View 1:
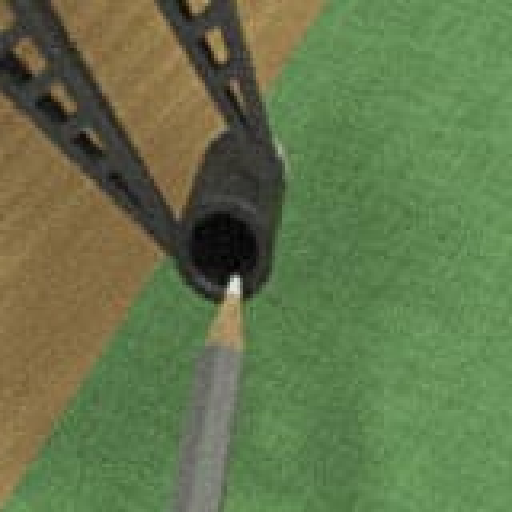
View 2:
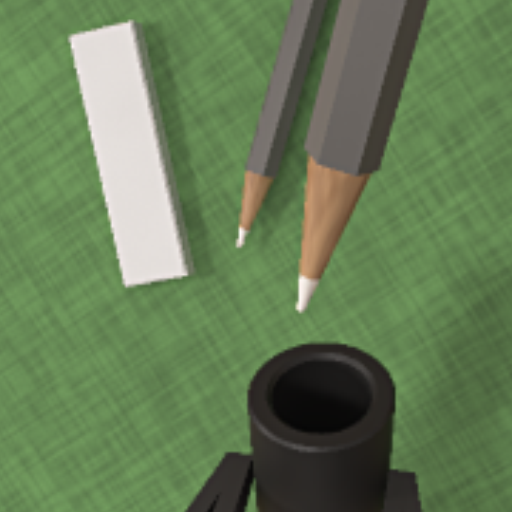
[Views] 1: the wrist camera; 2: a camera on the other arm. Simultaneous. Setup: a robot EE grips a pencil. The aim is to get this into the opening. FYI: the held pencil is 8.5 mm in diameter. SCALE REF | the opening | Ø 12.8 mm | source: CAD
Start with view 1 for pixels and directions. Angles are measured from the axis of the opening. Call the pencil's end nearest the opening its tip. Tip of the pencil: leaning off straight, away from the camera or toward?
Toward
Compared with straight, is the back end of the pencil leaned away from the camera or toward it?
Away from the camera
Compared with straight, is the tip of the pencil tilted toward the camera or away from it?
The tip is tilted 18° toward the camera.
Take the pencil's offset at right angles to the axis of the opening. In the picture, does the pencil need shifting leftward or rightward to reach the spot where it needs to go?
It needs shifting leftward.
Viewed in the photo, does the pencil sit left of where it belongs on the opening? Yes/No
No
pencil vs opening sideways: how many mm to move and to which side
3.3 mm, left
